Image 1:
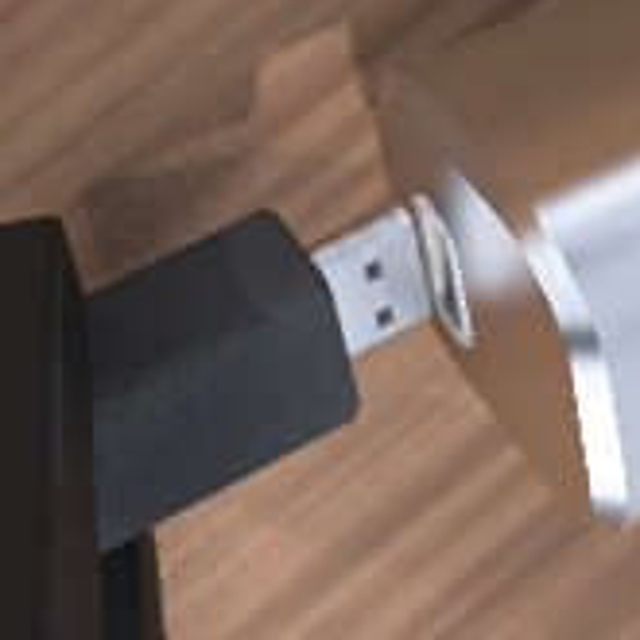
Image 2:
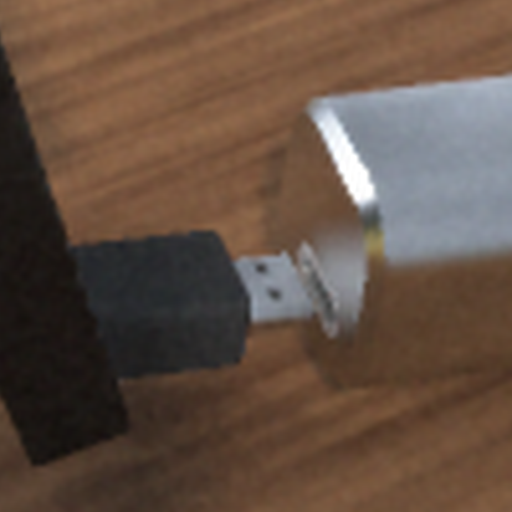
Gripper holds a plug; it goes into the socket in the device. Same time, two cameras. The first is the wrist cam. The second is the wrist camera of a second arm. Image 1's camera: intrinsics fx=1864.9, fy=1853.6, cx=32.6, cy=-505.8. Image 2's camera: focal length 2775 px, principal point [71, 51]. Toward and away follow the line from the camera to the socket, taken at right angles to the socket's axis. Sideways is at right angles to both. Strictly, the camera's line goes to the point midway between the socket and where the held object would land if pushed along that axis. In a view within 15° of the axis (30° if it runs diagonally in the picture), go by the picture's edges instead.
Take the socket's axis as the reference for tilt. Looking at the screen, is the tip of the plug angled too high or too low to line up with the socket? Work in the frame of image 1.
Too high

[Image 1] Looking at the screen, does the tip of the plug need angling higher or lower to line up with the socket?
Lower

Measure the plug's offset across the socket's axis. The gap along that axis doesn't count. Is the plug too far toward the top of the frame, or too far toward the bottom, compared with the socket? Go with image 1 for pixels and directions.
Too far toward the top

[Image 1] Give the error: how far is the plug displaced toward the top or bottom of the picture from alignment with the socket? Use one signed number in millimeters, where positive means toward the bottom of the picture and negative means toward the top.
-1 mm
